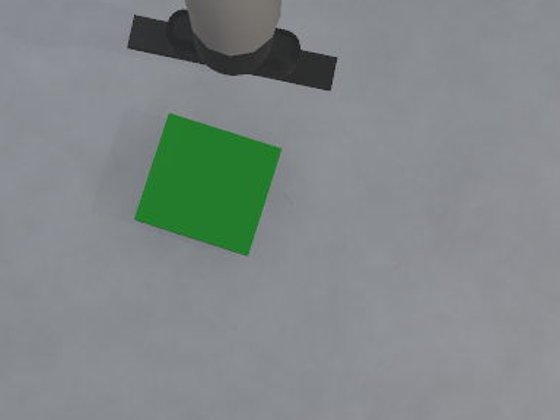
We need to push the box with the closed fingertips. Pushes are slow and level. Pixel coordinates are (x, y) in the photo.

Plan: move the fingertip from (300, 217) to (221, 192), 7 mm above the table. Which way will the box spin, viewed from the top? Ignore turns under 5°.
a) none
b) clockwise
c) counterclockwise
a
